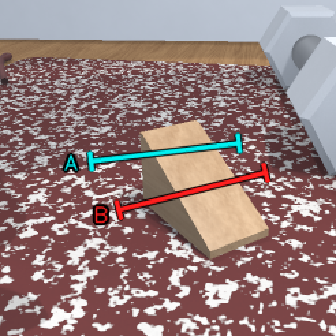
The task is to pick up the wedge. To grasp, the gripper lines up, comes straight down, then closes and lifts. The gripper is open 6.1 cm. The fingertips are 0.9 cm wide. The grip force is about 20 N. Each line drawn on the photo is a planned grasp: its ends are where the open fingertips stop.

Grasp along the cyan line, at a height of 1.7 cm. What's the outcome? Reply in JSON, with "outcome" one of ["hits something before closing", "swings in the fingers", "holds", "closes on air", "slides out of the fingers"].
{"outcome": "slides out of the fingers"}
